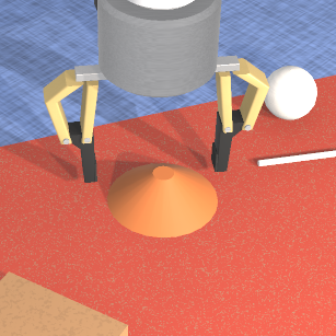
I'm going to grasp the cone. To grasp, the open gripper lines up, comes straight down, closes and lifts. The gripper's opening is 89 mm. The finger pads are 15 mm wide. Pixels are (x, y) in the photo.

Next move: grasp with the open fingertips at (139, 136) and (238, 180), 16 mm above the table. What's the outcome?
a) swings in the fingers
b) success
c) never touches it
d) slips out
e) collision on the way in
c
